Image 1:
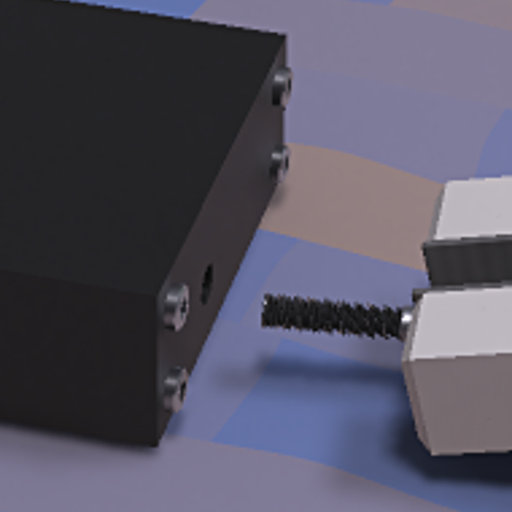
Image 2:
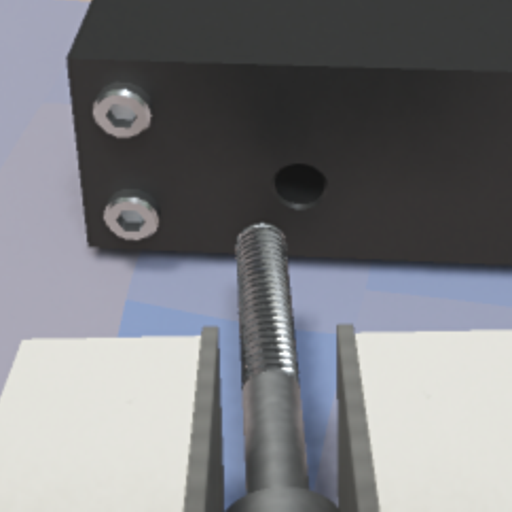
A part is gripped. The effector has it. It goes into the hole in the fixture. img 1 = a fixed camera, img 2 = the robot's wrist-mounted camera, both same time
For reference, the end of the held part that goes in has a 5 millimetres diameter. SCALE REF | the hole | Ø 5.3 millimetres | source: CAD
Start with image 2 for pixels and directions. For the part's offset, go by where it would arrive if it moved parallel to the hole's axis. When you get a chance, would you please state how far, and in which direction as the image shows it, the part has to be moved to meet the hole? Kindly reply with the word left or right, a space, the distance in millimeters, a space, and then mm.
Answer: right 3.4 mm

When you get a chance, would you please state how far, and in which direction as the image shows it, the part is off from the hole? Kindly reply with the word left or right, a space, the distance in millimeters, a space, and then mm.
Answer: left 3.4 mm

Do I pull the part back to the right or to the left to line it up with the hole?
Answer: right

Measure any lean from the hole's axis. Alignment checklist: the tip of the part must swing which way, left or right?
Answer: right
